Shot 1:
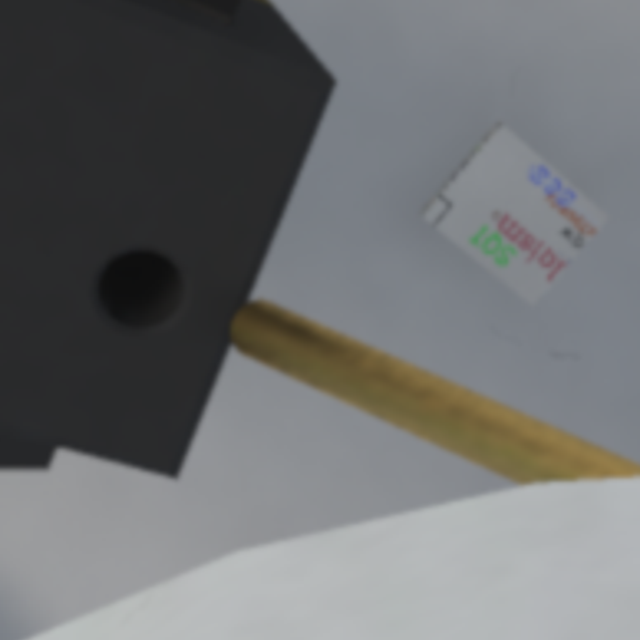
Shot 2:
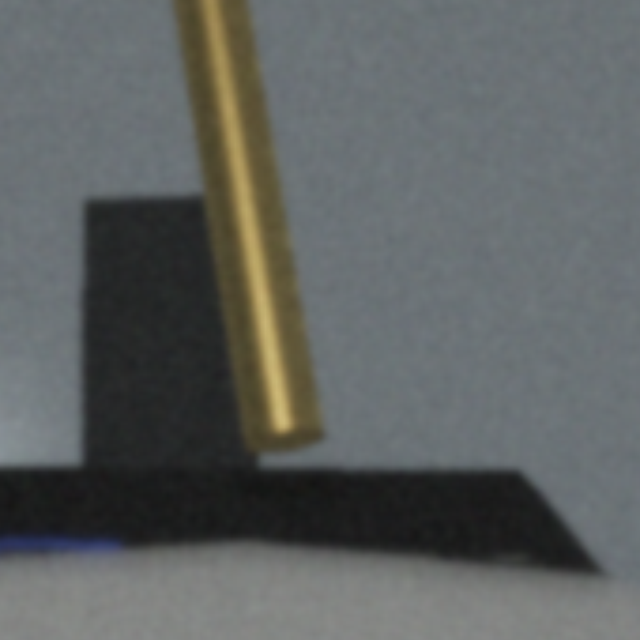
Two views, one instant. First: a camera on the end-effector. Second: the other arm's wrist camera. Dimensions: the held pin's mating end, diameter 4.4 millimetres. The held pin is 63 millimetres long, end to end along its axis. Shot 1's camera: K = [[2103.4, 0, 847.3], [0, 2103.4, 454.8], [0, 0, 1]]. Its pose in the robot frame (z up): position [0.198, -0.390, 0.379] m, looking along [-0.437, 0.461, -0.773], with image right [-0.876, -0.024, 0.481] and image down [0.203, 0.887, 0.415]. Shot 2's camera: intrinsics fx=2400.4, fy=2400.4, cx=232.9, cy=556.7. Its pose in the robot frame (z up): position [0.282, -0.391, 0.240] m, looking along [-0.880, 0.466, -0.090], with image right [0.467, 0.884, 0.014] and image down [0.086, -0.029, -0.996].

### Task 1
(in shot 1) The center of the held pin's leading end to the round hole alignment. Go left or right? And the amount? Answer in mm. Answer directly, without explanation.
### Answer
Left, 6.4 mm
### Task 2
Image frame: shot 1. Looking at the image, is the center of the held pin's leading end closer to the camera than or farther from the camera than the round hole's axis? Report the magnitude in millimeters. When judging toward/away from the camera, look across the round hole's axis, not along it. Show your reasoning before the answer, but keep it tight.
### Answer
Shot 1: tip at (255, 328), round hole at (142, 291)
Shot 2: tip at (286, 441), round hole at (295, 487)
Let g be the gap along the axis, d the offset away from shot 1's camera, and s the offset to the right in shot 1
s ≈ 6.4 mm
In shot 1 it looks 5.0 mm out along the axis: 0.33 g + 0.94 d - 0.06 s = 5.0
In shot 2 it looks 2.5 mm out along the axis: 0.99 g + 0.12 d + 0.12 s = 2.5
Solving: g = 1.1 mm, d = 5.3 mm
Answer: Farther, 5.3 mm
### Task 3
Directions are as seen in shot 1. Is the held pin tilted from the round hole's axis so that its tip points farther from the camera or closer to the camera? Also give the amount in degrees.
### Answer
Closer, 11 degrees
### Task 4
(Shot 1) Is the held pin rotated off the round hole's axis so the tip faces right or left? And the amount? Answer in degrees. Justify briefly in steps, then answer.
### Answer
Tip at (255, 328)
30 mm back along its center line: (537, 455)
If it were straight, that would be at (334, 489)
The difference has a component of 205.1 px right
At about 15.88 px/mm, that's 205.1 / 15.88 = 12.9 mm
Its tail end leans asin(12.9 / 30) = 25° that way, so its tip points left
Answer: Left, 25 degrees
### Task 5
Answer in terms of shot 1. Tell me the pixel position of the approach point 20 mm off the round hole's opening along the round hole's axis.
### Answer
(178, 390)
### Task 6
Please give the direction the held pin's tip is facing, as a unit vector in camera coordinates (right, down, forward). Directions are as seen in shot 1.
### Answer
[-0.77, -0.31, 0.55]
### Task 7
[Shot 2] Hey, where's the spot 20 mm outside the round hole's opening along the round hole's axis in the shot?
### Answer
(301, 95)
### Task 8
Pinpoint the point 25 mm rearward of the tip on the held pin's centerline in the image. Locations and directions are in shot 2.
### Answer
(216, 32)
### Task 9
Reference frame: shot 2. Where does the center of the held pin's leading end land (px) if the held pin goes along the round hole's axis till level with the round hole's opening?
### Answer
(285, 462)
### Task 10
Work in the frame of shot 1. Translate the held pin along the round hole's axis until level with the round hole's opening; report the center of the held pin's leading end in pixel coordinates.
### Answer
(253, 322)
